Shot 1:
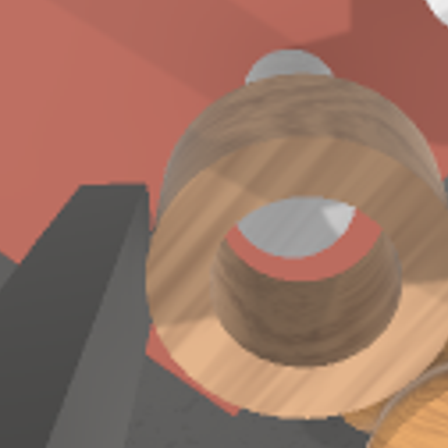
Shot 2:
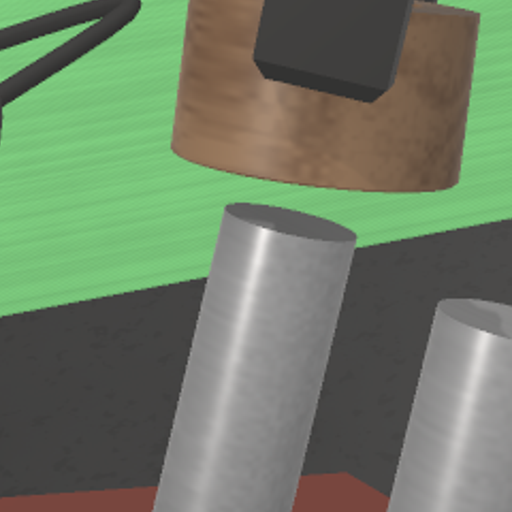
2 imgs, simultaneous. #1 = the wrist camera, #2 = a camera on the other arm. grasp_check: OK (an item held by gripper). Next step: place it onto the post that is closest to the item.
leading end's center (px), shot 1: (302, 206)
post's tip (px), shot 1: (292, 198)
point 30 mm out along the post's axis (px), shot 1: (295, 289)
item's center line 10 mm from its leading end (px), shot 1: (304, 243)
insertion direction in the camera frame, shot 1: [-0.04, -0.33, 0.94]
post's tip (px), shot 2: (291, 221)
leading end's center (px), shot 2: (315, 165)
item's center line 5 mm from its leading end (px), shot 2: (321, 122)
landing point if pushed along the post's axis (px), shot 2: (301, 226)
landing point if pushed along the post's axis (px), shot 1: (301, 187)

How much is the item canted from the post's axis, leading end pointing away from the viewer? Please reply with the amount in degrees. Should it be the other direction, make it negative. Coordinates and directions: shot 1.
-6

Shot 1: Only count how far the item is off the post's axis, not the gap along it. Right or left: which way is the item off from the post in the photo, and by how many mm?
Right, 1.1 mm

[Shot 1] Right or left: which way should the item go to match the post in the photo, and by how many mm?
Left, 1.1 mm

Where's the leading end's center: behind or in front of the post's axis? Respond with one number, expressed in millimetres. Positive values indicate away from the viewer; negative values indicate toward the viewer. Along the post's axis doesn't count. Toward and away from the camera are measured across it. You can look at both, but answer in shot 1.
-1.4

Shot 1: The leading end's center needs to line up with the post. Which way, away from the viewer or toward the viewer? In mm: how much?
away, 1.4 mm

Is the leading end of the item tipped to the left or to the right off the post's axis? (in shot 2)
right

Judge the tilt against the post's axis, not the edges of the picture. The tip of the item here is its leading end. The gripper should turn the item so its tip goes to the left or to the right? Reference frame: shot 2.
So the tip goes to the left.
